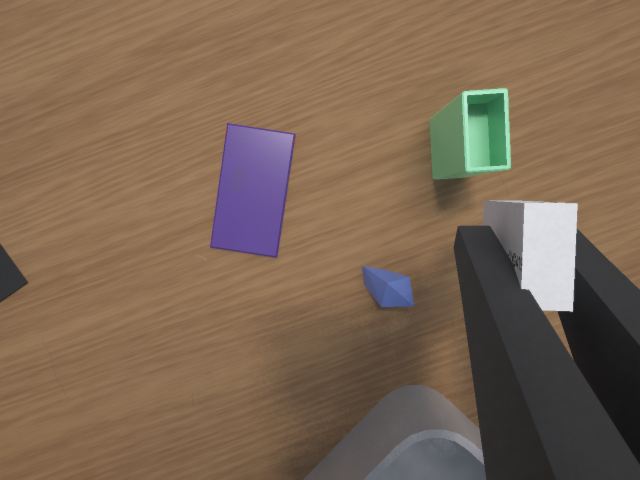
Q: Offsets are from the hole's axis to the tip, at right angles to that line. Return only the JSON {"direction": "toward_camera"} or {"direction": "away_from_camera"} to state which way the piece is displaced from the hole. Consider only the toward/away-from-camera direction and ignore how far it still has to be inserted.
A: {"direction": "toward_camera"}
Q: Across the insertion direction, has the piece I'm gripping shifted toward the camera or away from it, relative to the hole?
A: It has shifted toward the camera.
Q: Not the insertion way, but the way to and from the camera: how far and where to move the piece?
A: 3.5 mm farther from the camera
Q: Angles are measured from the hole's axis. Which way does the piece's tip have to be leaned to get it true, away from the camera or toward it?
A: Toward
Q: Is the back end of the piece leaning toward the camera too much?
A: Yes
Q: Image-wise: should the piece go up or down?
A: Up
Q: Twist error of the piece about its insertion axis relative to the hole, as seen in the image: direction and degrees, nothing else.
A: clockwise 4°
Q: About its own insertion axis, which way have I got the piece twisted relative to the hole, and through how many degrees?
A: Clockwise, through 4 degrees.
